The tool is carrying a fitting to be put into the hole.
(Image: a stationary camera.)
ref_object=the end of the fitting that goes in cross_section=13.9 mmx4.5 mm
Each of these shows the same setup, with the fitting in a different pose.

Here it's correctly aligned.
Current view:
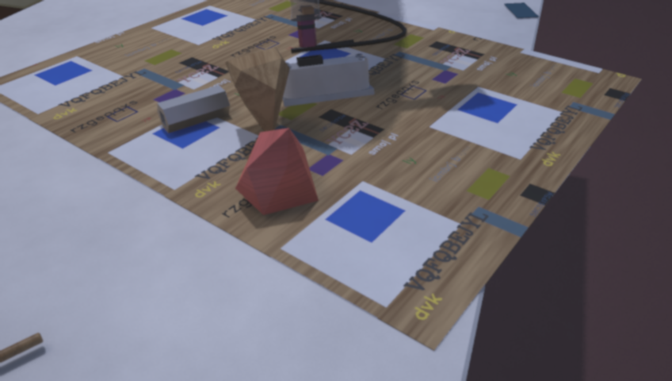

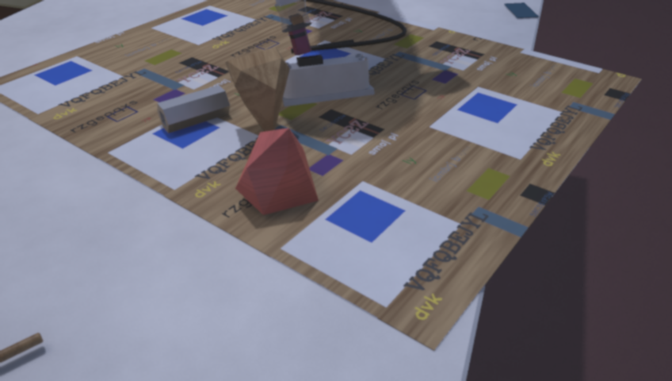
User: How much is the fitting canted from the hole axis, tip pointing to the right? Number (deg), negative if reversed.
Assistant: 9.5
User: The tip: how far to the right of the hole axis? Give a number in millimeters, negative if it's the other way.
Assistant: -4
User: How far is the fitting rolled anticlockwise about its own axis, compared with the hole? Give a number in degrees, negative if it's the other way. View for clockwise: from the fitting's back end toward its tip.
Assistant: 2.6
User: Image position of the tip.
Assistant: (303, 53)
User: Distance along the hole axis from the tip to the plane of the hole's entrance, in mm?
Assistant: 3 mm

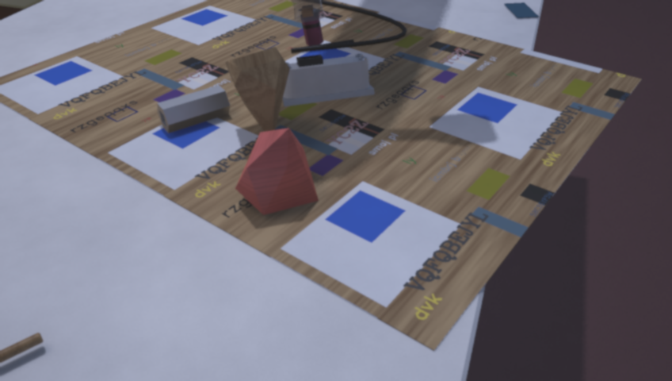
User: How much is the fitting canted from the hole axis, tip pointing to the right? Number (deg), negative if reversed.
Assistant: 6.1
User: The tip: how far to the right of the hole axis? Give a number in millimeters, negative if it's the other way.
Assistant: 5
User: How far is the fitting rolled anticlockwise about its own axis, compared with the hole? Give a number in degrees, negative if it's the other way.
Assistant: -14.0
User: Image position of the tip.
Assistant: (314, 44)
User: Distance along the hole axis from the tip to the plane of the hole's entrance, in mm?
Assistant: 9 mm

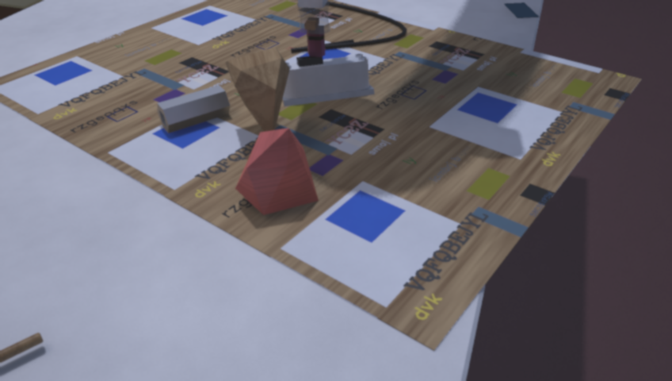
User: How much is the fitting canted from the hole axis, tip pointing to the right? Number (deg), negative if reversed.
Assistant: -1.4
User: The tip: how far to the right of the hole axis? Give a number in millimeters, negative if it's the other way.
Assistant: 5
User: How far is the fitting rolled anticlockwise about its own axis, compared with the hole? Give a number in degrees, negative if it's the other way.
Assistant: -25.5
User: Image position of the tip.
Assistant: (316, 55)
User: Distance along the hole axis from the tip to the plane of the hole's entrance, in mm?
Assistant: 1 mm

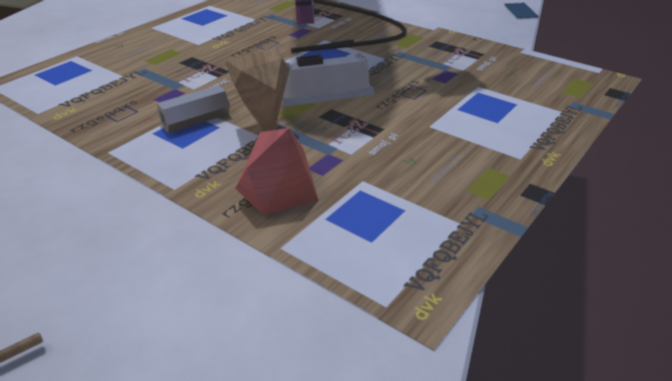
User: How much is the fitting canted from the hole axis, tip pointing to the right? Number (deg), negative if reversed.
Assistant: -0.8
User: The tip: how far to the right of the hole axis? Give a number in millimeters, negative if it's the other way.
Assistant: 0
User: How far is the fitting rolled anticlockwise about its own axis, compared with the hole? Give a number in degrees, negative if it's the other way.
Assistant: 1.6
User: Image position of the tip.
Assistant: (306, 24)
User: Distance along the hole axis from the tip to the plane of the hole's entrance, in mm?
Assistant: 25 mm

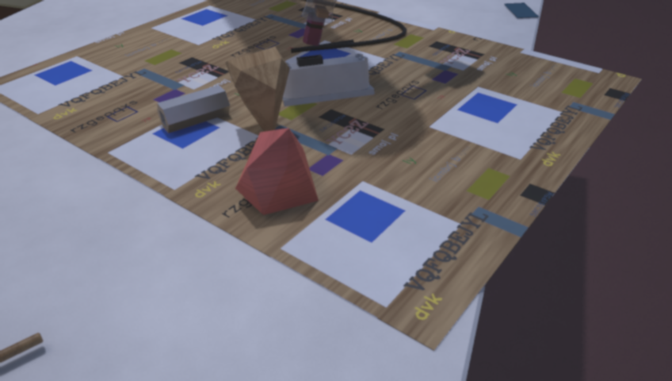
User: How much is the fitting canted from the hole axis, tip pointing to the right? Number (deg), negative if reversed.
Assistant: -16.9
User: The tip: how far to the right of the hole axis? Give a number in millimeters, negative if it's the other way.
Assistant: 2
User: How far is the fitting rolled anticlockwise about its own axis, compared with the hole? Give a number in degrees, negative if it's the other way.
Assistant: 1.0
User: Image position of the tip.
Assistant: (311, 43)
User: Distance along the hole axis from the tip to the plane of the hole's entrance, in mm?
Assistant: 10 mm

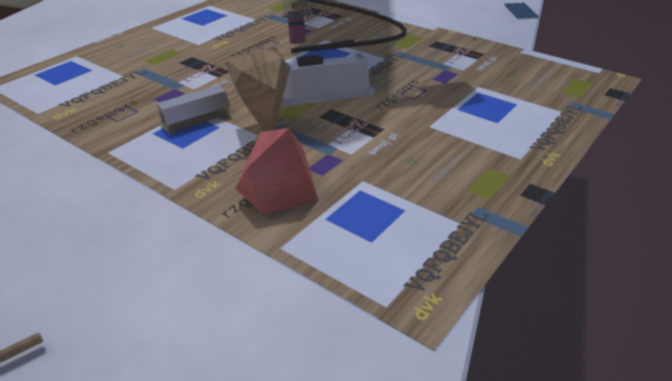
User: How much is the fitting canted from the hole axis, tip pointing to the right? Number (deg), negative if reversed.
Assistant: -0.9
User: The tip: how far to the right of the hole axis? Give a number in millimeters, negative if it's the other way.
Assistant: -7
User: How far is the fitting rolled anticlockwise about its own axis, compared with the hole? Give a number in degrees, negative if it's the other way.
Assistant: 16.5
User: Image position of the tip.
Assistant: (299, 42)
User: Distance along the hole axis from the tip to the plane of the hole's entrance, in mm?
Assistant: 11 mm

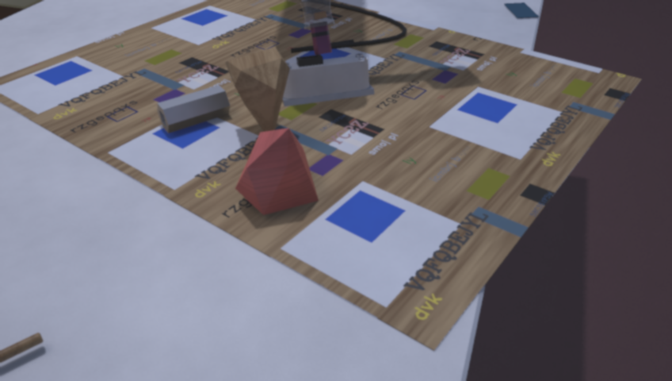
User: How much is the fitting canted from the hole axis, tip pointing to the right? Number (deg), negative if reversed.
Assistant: 4.8
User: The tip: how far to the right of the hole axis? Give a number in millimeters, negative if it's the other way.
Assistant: 11
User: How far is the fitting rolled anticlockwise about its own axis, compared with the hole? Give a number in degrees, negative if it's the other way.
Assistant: 0.0
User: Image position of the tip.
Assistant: (323, 53)
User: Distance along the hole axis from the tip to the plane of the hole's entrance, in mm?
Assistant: 1 mm
